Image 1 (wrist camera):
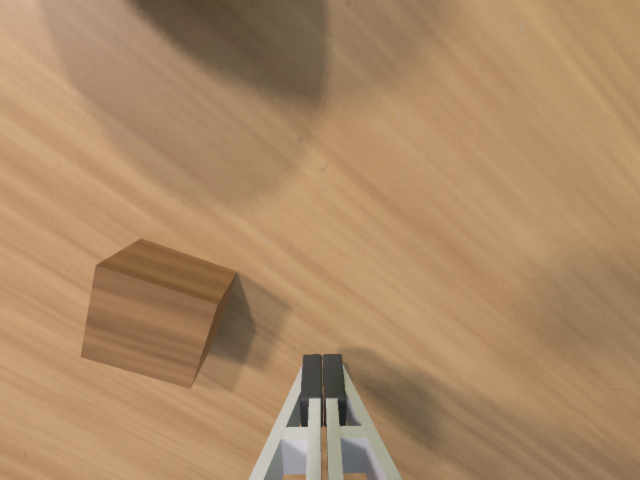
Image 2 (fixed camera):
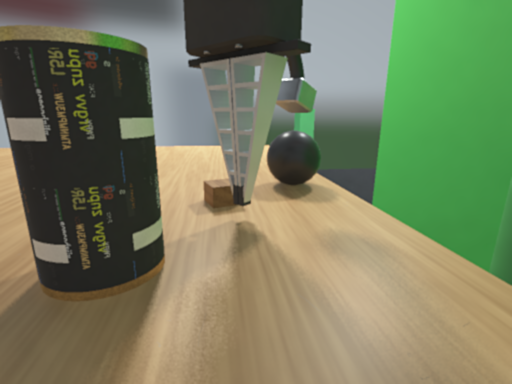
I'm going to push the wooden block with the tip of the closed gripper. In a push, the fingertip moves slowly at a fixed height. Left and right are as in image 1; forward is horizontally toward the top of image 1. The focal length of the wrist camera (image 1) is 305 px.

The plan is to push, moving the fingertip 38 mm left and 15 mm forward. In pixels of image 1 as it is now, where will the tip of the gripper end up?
[198, 328]

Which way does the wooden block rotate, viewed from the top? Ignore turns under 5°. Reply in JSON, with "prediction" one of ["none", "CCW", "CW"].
{"prediction": "none"}

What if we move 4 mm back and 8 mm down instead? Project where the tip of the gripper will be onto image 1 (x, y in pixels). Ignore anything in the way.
[322, 359]

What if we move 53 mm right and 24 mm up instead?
[532, 434]
